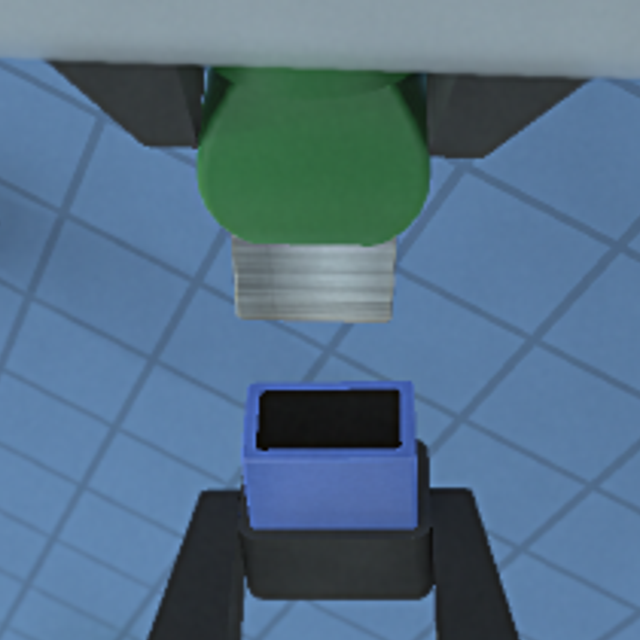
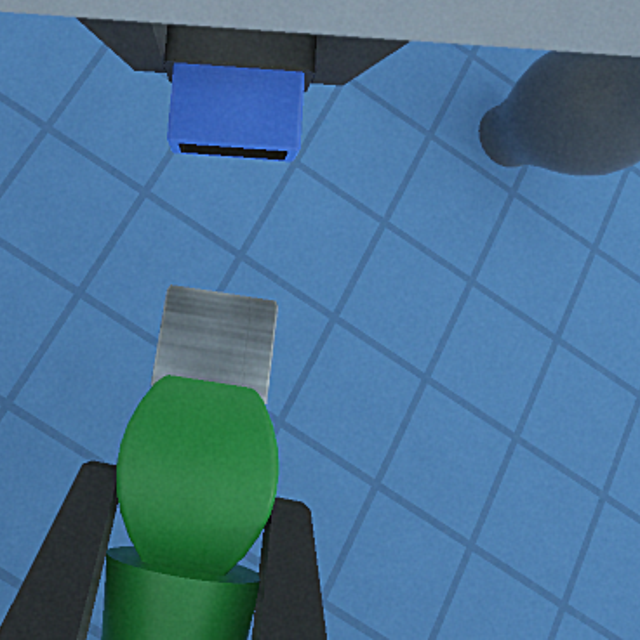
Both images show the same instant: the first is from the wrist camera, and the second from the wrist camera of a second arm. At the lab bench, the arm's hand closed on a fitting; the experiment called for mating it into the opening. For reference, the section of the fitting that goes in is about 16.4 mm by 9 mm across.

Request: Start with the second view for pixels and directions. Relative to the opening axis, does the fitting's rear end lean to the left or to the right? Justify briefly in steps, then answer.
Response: Tip at (222, 296)
30 mm back along its center line: (190, 516)
If it were straight, that would be at (206, 511)
The difference has a component of 15.1 px to the left
At about 7.17 px/mm, that's 15.1 / 7.17 = 2.1 mm
Its rear end leans asin(2.1 / 30) = 4° that way, so its tip points to the right
Answer: Left
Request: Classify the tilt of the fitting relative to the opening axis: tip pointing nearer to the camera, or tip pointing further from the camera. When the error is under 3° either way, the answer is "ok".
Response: Further
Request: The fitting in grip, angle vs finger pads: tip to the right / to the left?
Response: Left
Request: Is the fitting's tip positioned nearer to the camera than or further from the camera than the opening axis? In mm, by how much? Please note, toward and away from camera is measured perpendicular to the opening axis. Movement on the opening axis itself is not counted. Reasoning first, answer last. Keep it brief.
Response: The second view: tip at (222, 296), opening at (232, 152)
The first view: tip at (314, 290), opening at (328, 418)
Let g be the gap along the axis, d the offset away from the second view's camera, and s the offset to the right in the second view
s ≈ 0.1 mm
In the second view it looks 21.7 mm out along the axis: 0.99 g + 0.16 d = 21.7
In the first view it looks 13.7 mm out along the axis: 0.68 g + 0.73 d + 0.06 s = 13.7
Solving: g = 22.2 mm, d = -2.0 mm
Answer: Nearer, 2.0 mm
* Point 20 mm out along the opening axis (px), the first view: (317, 292)
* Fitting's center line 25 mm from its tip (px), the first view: (314, 120)
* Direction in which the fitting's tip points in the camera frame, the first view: [0.04, 0.69, 0.72]
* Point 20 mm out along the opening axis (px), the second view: (223, 280)
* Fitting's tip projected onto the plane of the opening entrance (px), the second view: (233, 149)
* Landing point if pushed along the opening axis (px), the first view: (327, 432)
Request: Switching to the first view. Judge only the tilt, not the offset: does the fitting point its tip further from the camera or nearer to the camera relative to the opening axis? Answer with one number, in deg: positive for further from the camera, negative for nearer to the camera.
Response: 9
